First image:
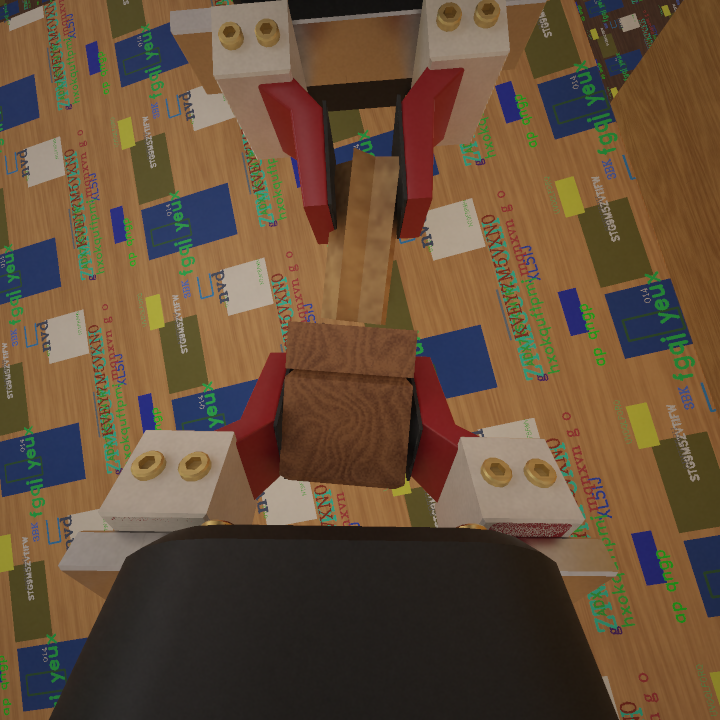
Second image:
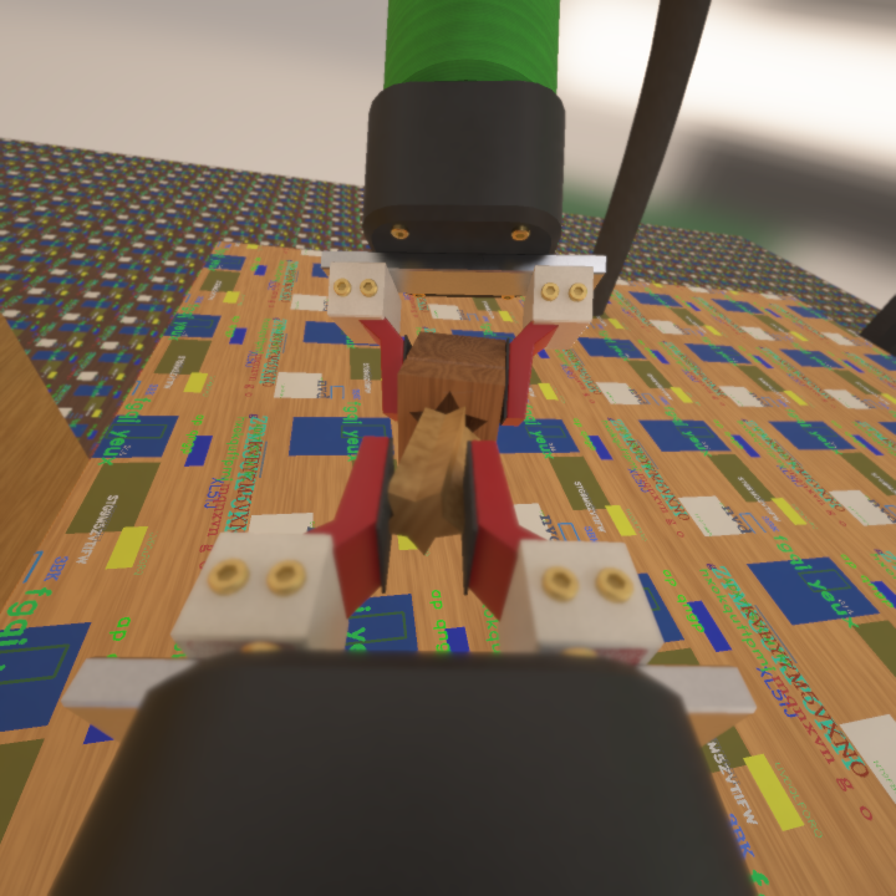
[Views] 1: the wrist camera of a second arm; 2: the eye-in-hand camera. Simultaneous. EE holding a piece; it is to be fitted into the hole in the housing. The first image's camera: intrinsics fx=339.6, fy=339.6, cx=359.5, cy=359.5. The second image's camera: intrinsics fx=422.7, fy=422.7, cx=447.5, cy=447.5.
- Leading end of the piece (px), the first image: (354, 321)
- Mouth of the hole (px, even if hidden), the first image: (355, 327)
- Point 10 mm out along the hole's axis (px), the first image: (358, 290)
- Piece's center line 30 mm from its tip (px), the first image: (367, 204)
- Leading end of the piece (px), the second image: (448, 431)
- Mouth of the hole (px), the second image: (447, 427)
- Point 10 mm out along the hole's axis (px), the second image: (442, 446)
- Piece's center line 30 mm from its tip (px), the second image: (427, 494)
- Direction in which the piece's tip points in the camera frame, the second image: [0.15, -0.51, 0.85]
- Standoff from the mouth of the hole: 1.6 mm
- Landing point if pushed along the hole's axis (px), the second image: (448, 428)
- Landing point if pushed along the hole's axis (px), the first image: (354, 327)
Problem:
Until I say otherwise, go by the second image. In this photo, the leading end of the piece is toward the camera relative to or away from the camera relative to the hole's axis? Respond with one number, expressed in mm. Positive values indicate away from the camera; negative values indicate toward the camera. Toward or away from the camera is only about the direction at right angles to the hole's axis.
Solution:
0.1
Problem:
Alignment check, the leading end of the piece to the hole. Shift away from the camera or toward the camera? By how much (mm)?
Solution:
Toward, 0.1 mm
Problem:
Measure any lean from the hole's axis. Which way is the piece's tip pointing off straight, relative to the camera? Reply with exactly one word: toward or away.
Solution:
away
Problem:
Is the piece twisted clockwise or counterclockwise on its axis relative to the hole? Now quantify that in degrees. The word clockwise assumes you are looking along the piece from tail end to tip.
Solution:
Clockwise, 26°
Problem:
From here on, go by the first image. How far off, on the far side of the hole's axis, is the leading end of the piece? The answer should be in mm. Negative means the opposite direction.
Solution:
0.1
